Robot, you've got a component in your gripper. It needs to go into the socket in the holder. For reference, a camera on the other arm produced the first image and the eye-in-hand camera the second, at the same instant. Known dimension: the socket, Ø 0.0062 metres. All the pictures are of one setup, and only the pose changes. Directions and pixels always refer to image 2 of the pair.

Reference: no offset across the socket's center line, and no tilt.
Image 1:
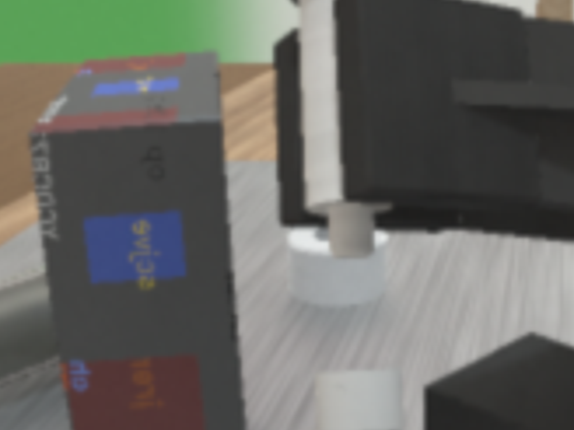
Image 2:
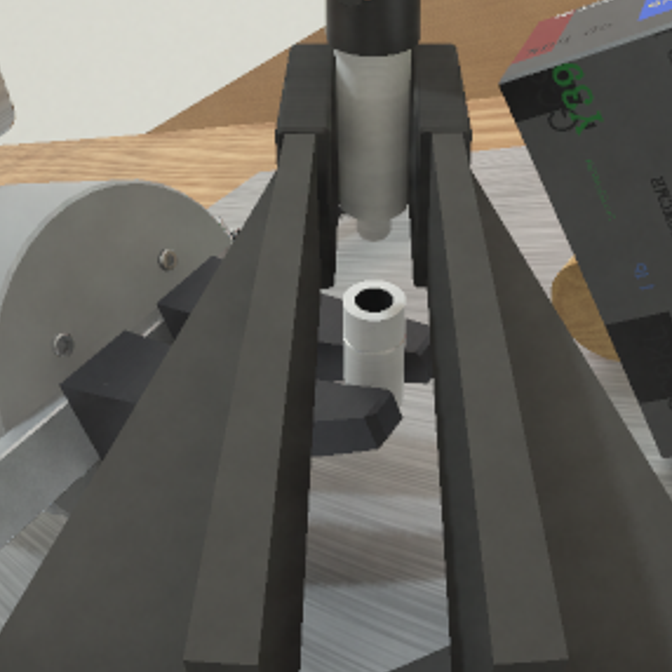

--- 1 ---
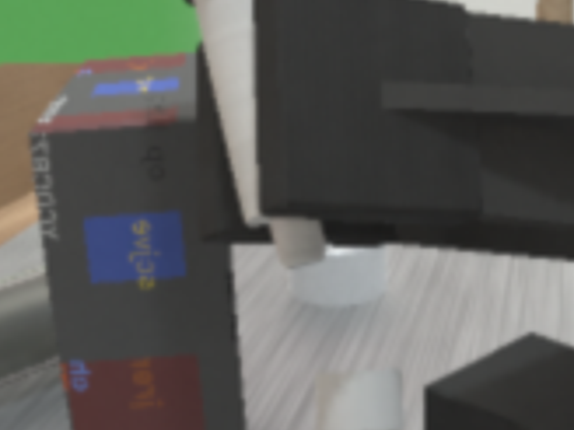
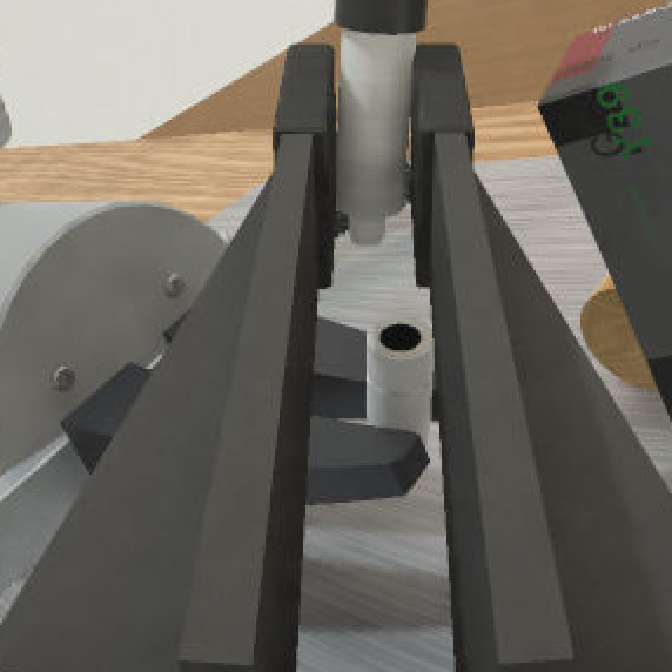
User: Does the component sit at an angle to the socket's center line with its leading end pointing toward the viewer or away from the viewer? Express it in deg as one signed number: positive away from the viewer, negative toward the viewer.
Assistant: -11.3
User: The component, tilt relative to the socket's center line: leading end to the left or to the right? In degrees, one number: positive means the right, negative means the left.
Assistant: -3.4
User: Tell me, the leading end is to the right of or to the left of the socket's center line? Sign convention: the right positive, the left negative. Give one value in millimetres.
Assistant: -5.2
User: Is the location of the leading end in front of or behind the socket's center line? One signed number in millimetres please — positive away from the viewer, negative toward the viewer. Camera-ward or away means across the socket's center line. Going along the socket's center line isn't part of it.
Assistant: 8.9
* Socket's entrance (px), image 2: (400, 337)

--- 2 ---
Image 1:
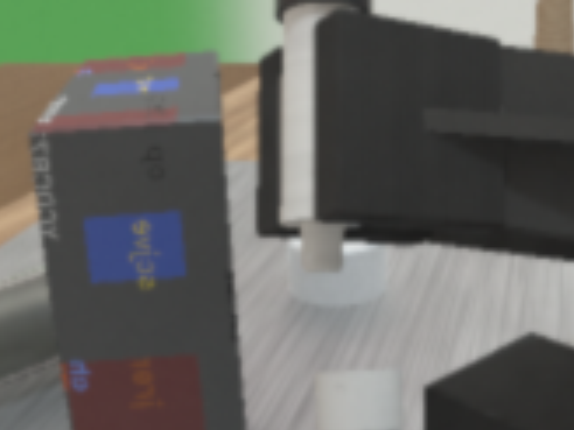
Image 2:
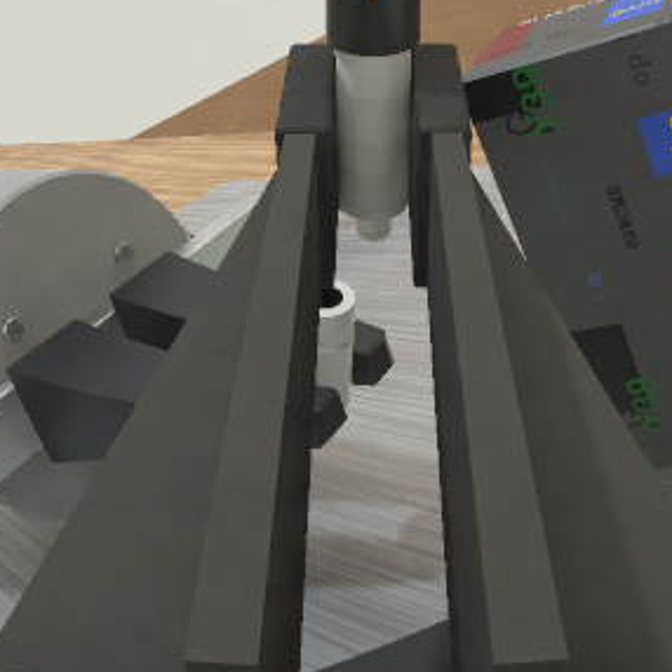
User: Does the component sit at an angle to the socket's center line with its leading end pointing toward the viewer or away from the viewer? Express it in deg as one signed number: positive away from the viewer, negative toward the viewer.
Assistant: 1.5
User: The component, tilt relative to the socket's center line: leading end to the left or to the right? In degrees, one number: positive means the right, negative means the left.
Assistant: 3.1
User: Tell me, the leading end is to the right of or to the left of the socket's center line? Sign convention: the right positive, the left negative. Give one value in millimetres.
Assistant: 7.5
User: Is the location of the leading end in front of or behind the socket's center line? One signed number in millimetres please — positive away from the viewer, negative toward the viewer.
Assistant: 0.4
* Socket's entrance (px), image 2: (323, 296)

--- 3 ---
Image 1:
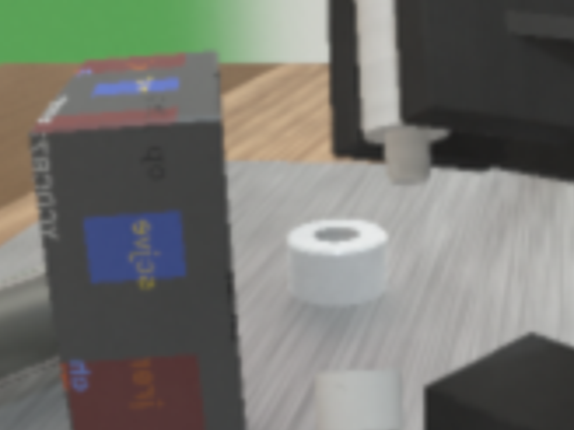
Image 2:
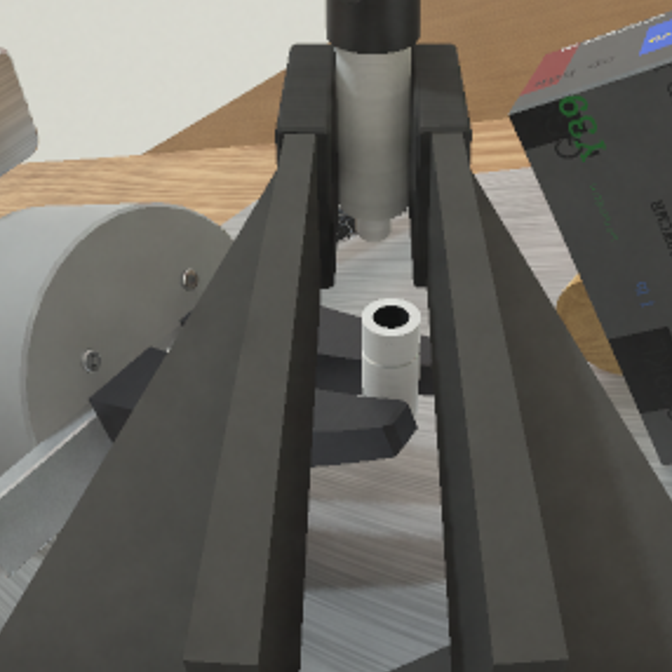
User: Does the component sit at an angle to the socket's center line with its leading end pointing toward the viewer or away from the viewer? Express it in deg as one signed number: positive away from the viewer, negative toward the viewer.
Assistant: 0.0
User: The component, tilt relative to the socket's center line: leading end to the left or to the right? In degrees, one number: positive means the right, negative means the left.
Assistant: 0.0
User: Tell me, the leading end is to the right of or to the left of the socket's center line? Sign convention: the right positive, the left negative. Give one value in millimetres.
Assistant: -2.9
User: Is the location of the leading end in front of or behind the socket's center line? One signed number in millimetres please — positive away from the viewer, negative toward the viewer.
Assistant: -6.9
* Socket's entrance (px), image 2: (391, 316)

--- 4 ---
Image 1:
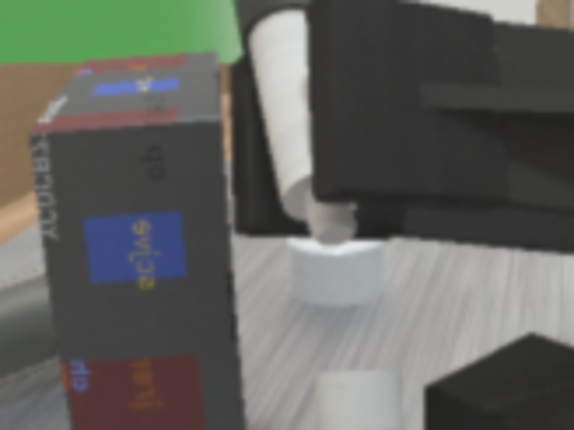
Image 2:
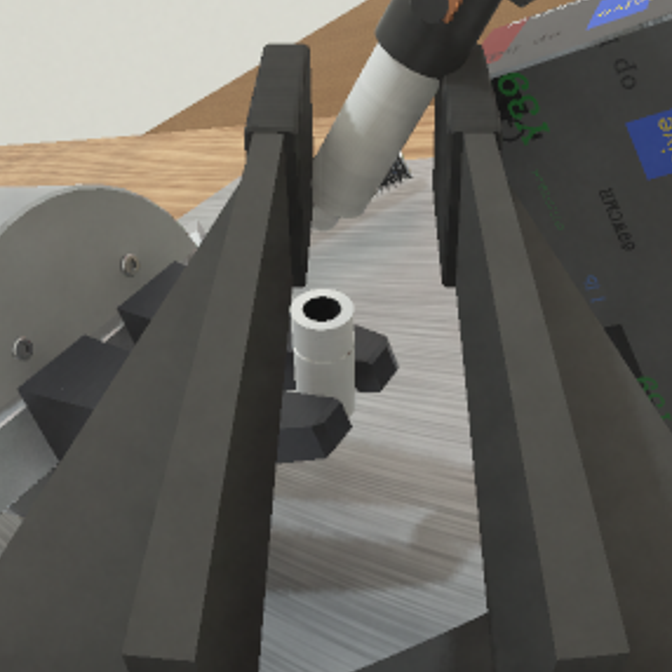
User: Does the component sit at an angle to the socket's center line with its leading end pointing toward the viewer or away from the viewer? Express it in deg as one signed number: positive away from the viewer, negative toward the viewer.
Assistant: 5.2
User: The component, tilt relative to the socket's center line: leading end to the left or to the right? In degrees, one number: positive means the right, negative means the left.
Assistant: -25.6
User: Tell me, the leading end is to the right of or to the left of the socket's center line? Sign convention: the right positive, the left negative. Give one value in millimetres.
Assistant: 0.0
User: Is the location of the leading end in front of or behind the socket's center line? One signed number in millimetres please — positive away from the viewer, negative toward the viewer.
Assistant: 2.4
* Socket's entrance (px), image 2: (322, 308)
